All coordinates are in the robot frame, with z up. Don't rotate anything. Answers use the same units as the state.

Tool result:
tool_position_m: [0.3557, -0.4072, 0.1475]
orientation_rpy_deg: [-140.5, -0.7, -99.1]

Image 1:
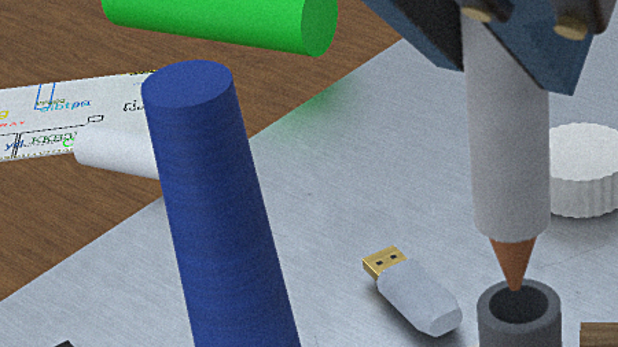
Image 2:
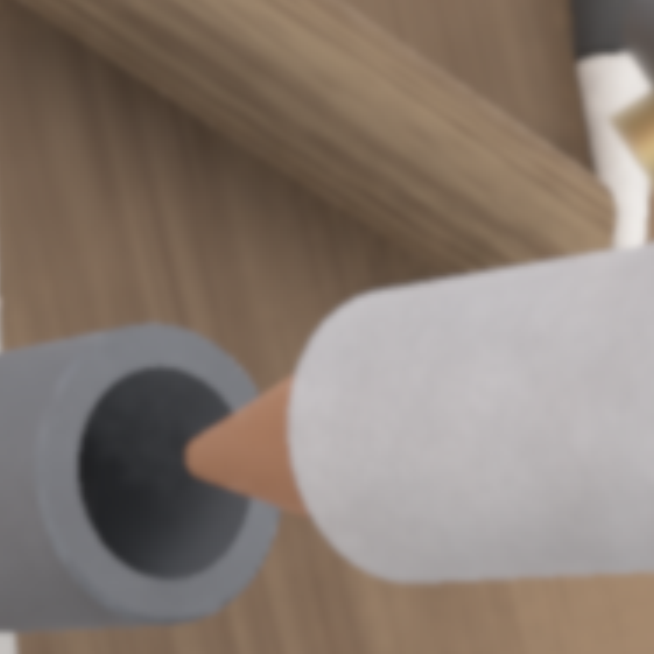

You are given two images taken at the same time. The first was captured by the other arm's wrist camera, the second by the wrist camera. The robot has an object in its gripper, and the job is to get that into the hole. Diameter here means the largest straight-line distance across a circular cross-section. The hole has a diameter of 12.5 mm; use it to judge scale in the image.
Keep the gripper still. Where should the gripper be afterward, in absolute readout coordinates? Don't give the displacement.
[0.3557, -0.4072, 0.1475]
